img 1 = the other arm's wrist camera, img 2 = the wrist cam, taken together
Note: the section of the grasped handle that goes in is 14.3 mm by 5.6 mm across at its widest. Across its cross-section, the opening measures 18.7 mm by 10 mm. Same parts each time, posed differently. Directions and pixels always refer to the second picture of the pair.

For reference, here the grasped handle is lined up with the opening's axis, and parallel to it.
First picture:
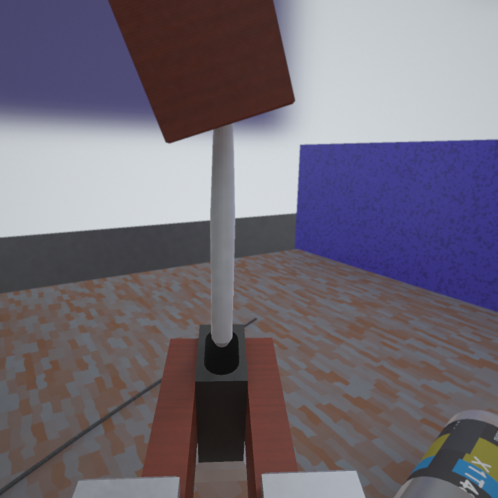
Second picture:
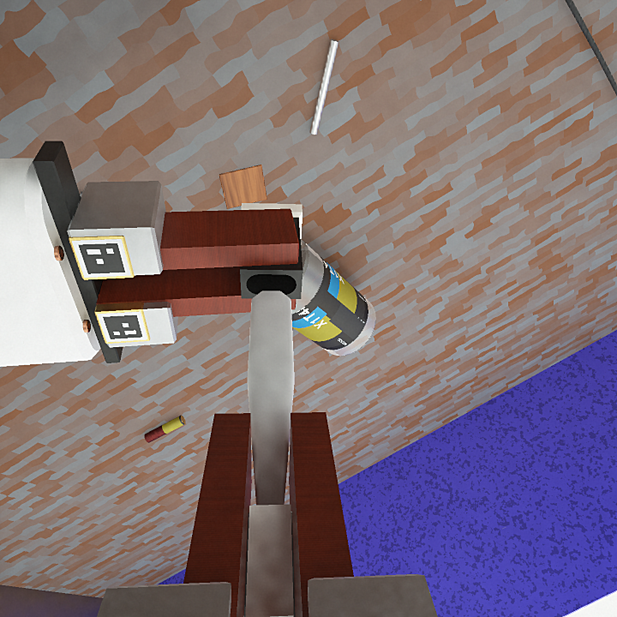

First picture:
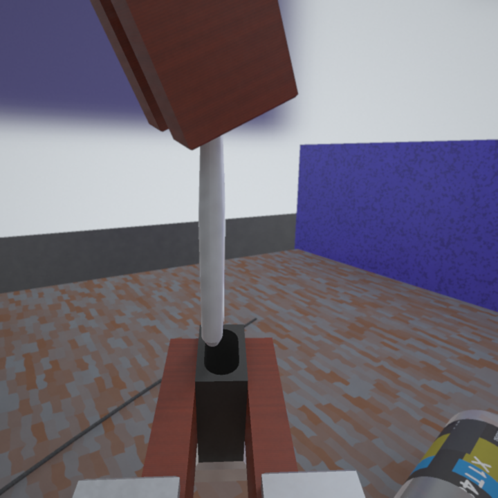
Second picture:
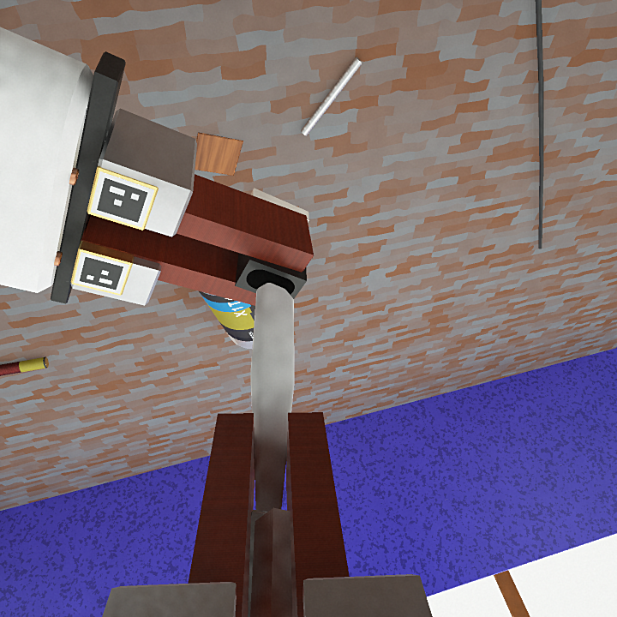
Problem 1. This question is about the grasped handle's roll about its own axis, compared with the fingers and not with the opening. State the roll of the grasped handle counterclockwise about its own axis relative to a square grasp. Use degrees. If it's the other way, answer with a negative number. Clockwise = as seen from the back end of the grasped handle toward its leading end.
-28
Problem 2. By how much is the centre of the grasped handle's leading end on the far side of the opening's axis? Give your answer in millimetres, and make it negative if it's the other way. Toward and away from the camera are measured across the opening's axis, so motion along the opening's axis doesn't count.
-1.9
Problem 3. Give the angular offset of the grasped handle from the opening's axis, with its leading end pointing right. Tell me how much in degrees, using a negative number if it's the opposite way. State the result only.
0
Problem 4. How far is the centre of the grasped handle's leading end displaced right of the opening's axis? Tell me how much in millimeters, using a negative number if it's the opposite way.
1.8
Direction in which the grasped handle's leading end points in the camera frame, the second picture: [-0.03, -0.72, 0.70]
